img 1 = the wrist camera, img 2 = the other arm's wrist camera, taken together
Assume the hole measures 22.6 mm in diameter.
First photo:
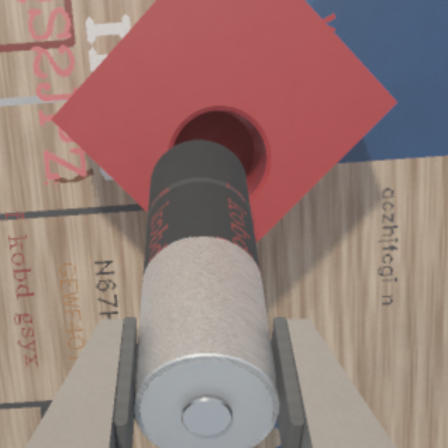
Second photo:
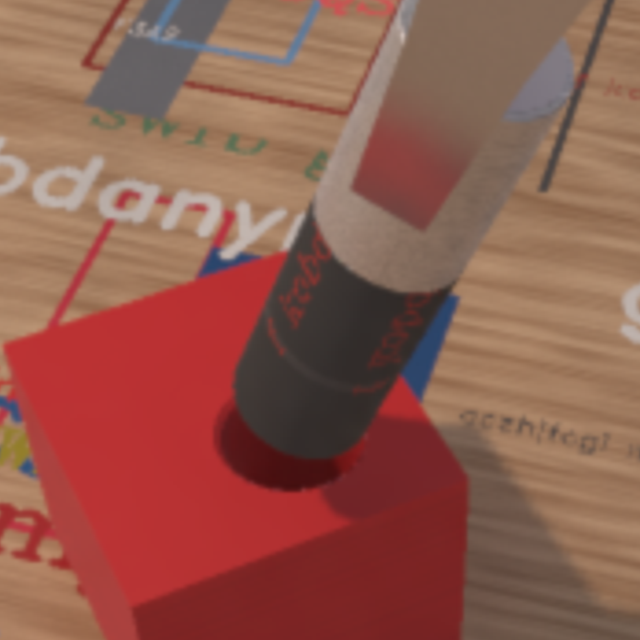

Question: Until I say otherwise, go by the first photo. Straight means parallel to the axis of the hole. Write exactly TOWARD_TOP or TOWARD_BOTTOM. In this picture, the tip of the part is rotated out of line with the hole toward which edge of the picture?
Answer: TOWARD_TOP
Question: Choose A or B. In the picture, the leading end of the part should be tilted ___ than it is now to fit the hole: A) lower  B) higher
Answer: A
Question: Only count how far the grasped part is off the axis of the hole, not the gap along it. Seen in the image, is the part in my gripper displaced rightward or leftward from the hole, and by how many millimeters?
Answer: Leftward, 5.2 mm
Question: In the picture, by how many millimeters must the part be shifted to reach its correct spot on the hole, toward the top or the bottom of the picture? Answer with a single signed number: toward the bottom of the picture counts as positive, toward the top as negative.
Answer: -4.4 mm
